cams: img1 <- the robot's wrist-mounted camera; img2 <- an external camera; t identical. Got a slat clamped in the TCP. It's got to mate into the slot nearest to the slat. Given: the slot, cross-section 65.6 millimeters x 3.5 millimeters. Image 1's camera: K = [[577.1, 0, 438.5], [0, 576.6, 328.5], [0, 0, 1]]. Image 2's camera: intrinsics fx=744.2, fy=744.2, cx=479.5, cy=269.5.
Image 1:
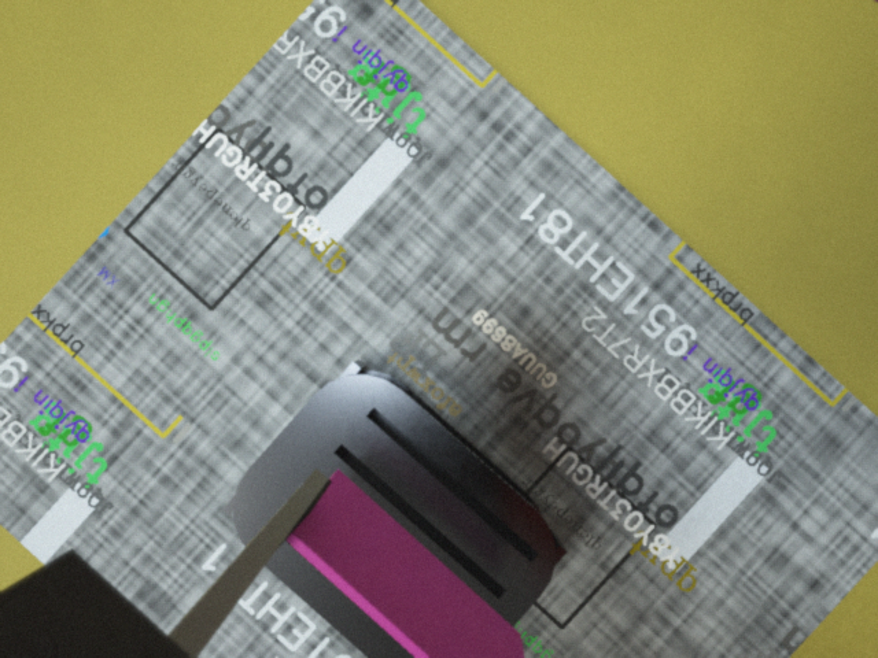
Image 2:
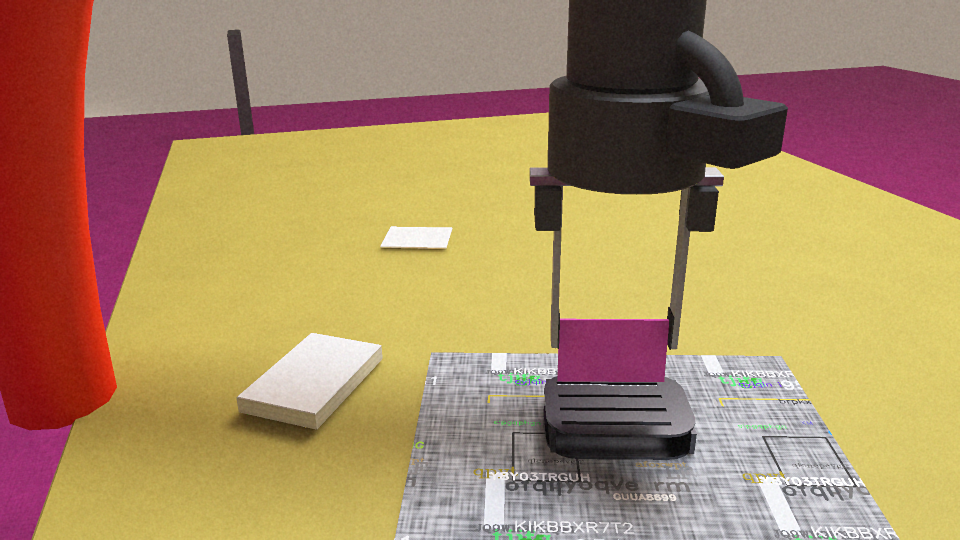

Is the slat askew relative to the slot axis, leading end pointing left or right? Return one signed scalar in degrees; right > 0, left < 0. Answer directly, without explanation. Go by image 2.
1
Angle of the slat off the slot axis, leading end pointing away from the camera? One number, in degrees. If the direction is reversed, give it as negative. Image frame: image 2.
-4
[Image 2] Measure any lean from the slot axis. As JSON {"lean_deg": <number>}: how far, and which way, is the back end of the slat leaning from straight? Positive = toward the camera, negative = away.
{"lean_deg": -4}
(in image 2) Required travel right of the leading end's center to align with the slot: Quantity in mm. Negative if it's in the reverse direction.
3
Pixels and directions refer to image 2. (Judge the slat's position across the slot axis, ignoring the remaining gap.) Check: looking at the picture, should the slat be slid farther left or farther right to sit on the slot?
Farther right
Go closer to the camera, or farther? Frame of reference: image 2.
Farther.
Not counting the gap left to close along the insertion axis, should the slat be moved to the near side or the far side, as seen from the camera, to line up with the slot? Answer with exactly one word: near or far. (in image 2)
far
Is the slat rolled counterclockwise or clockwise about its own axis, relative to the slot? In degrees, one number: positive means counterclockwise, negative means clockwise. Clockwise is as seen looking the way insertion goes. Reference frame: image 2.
-1
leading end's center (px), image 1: [426, 554]
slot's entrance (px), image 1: [420, 521]
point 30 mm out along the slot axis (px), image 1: [416, 562]
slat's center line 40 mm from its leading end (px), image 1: [413, 646]
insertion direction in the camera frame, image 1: [0.00, 0.00, 1.00]
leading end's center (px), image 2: [610, 381]
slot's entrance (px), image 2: [613, 409]
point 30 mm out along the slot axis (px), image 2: [616, 367]
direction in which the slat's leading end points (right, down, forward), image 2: [0.01, 0.94, 0.34]
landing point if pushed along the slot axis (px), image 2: [608, 409]
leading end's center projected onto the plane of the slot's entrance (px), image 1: [428, 526]
